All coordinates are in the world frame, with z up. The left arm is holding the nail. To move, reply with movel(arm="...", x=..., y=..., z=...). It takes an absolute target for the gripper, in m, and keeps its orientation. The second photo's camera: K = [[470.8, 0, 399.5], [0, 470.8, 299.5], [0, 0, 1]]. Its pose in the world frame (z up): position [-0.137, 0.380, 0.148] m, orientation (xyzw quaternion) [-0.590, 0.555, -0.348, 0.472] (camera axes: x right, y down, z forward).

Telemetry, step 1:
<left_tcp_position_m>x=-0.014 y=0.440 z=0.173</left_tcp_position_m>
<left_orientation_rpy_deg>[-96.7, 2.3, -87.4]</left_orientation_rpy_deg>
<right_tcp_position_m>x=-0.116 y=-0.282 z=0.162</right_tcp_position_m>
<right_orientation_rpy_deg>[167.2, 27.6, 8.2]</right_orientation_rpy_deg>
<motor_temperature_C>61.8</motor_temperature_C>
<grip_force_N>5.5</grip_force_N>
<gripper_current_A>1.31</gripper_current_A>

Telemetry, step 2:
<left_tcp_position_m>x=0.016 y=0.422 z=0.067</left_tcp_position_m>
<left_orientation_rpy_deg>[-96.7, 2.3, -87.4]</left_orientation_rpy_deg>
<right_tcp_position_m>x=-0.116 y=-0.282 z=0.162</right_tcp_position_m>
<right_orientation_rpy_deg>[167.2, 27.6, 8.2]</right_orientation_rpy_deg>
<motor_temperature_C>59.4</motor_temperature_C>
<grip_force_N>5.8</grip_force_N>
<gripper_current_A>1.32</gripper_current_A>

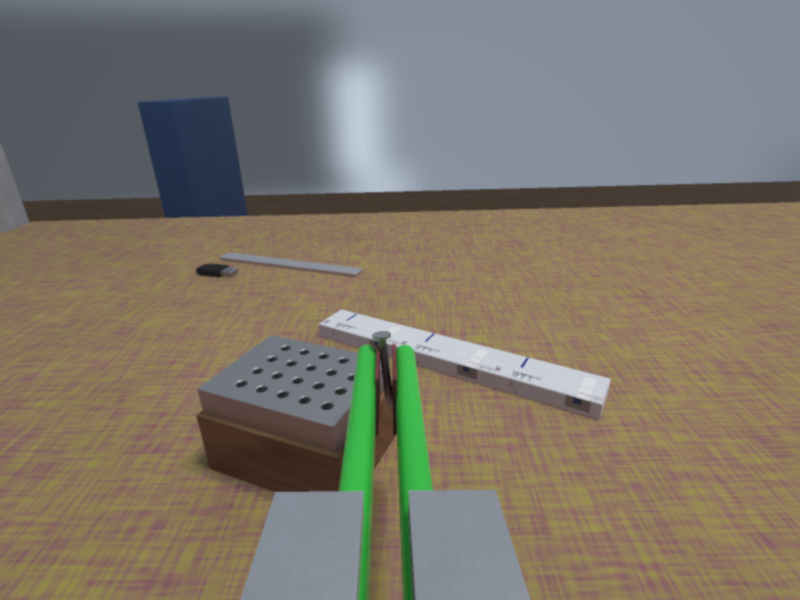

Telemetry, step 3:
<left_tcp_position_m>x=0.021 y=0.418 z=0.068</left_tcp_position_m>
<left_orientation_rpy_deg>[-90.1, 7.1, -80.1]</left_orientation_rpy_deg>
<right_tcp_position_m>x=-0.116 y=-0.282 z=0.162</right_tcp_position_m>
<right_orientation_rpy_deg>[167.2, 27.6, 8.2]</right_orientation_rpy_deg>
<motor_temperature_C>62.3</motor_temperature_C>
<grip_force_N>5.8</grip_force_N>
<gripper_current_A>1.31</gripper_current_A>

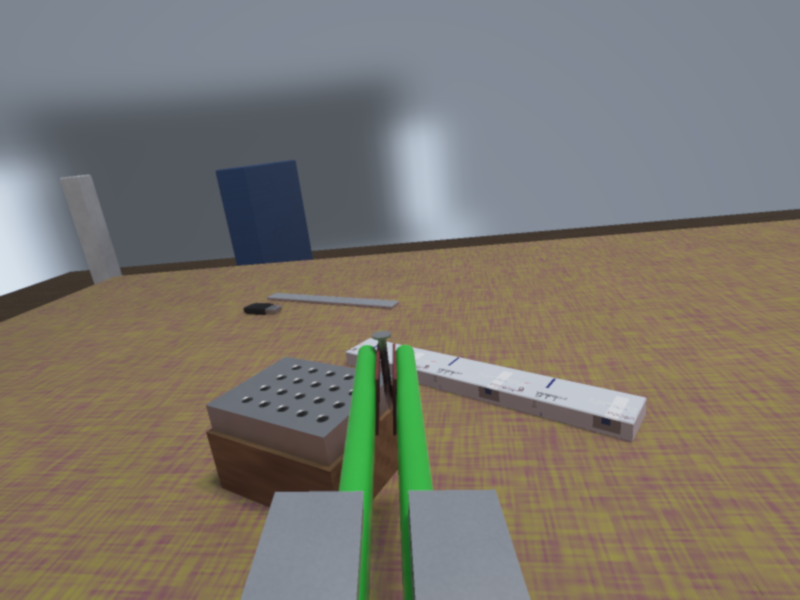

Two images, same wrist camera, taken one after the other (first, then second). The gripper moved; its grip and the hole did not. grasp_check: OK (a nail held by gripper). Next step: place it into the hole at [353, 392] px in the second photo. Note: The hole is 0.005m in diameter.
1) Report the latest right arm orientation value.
[167.2, 27.6, 8.2]
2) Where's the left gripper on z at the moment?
0.068
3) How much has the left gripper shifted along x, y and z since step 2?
x=0.005 y=-0.004 z=0.001
